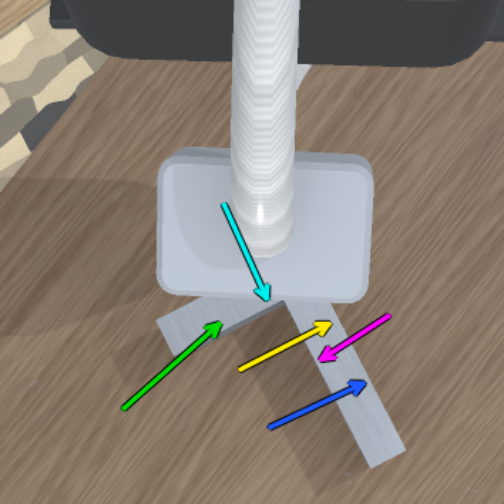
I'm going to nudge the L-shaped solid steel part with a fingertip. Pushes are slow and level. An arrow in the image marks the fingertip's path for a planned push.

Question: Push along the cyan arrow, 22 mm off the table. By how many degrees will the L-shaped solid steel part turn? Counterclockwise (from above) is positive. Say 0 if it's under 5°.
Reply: 0
